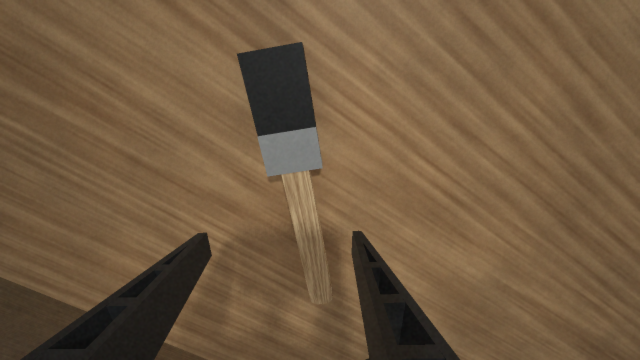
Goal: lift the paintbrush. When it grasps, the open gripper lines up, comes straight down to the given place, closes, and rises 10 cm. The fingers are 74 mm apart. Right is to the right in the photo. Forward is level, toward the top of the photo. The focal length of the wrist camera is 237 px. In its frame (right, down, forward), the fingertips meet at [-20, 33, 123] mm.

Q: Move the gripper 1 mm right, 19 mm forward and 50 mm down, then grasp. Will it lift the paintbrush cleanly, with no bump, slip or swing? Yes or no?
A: Yes
